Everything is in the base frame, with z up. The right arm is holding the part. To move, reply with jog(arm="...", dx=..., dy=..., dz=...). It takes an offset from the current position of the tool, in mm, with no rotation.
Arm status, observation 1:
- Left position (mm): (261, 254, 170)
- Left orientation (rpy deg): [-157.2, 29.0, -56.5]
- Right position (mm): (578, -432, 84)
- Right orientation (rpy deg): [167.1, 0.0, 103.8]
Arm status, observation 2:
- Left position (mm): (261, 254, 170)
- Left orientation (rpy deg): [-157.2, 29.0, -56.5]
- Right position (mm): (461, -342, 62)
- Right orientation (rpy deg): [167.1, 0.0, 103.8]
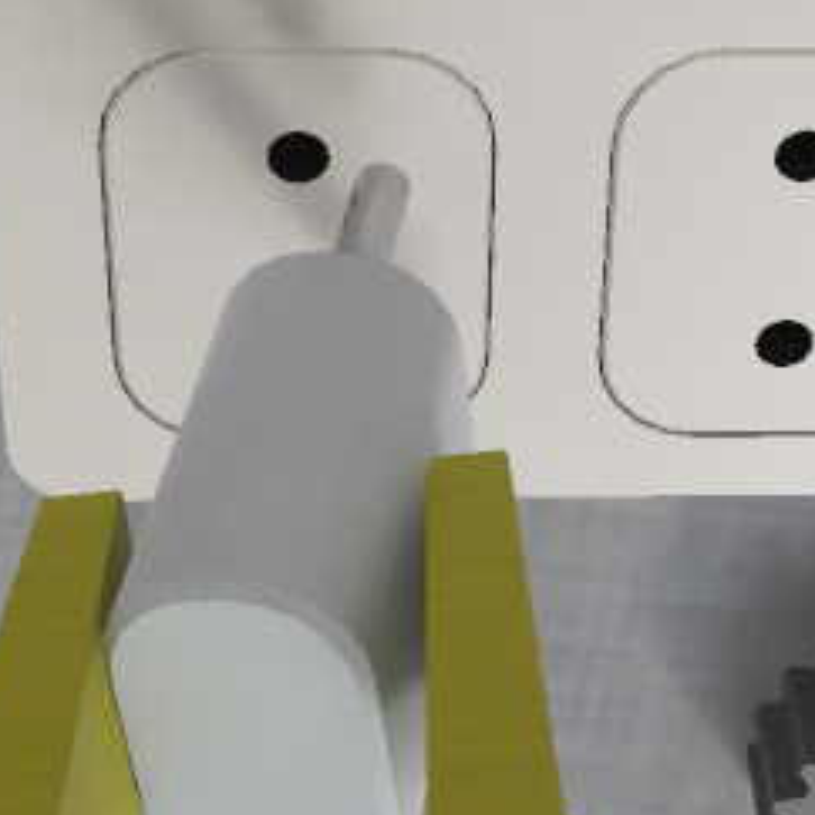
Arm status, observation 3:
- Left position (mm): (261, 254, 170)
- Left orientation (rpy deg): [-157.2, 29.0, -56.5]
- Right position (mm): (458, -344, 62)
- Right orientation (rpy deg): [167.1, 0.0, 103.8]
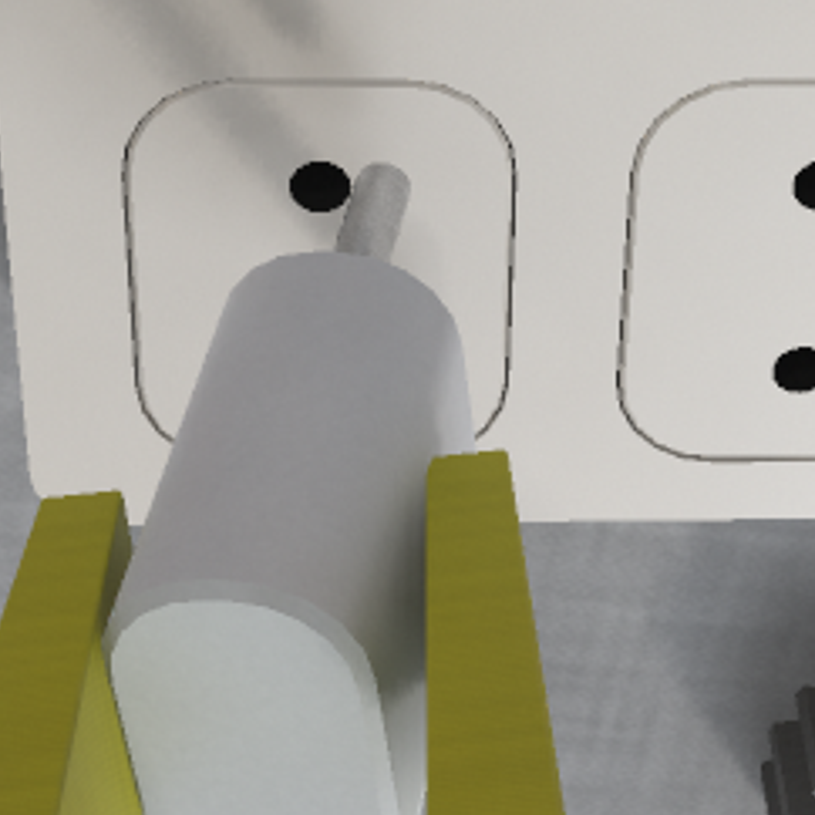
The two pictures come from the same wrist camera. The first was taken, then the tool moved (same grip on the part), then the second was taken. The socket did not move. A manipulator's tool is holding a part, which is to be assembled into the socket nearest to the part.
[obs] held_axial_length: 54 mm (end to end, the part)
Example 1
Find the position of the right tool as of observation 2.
(461, -342, 62)

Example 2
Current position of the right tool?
(458, -344, 62)

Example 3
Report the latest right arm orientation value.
[167.1, 0.0, 103.8]
